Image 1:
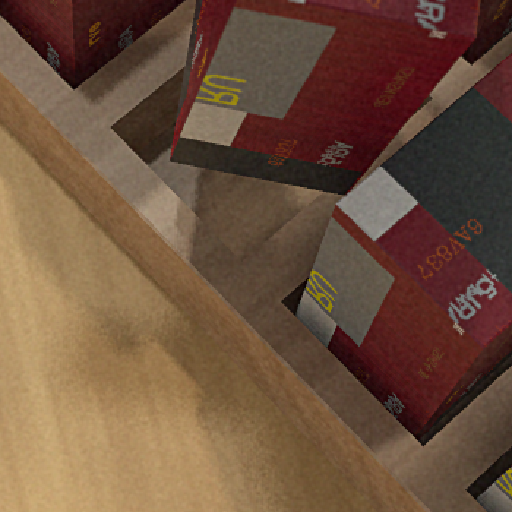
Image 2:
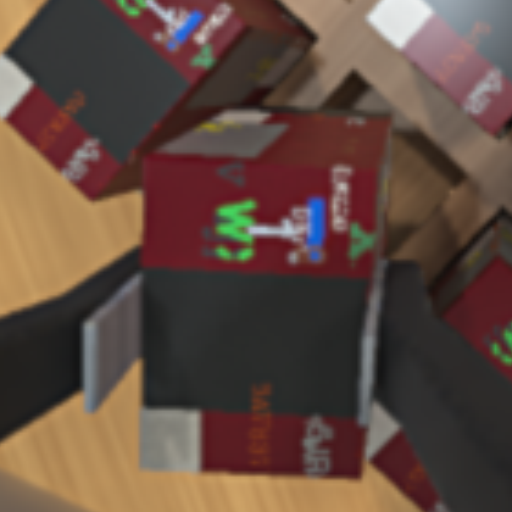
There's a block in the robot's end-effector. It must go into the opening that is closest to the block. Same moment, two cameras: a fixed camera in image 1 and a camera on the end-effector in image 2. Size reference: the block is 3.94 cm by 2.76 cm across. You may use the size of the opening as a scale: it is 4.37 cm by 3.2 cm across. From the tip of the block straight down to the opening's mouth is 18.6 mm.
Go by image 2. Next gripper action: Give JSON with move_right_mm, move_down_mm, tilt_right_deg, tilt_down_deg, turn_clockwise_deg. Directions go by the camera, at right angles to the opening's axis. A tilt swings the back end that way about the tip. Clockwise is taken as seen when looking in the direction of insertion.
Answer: {"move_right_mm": 1.2, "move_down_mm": -0.3, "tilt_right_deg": -6, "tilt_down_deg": -5, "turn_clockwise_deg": 39}
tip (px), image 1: x=276, y=60
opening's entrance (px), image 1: x=271, y=112
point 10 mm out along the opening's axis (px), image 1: x=278, y=84
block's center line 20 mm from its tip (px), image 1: x=304, y=5
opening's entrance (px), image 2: x=339, y=199
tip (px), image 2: x=313, y=213
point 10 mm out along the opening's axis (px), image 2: x=329, y=205
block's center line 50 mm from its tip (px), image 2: x=269, y=297
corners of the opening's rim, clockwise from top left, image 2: x=353, y=67, x=469, y=174, x=326, y=328, x=214, y=223
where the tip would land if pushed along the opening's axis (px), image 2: x=334, y=200
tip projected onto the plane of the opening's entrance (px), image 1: x=264, y=113
